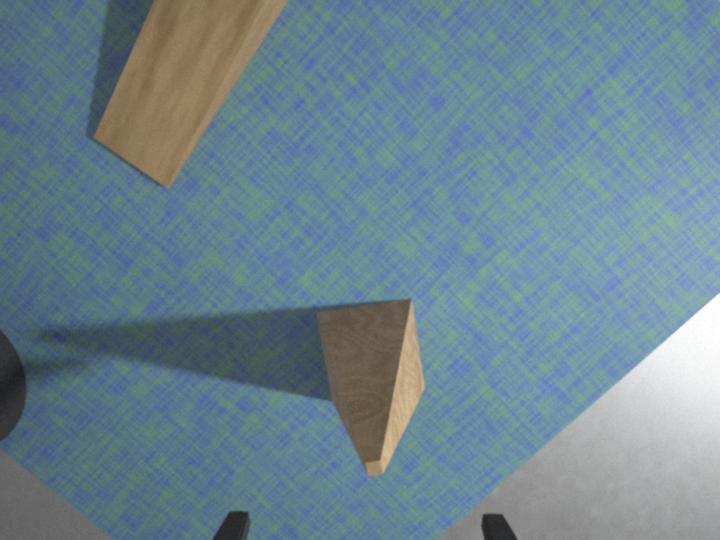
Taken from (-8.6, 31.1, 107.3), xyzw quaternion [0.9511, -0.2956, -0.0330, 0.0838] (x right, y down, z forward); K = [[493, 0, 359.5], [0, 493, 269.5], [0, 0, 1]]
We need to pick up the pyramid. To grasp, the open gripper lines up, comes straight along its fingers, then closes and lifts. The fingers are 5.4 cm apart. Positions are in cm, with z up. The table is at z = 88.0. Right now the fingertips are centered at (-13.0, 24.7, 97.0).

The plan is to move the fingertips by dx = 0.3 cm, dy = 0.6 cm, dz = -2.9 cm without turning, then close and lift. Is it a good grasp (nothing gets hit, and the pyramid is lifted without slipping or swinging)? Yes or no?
Yes
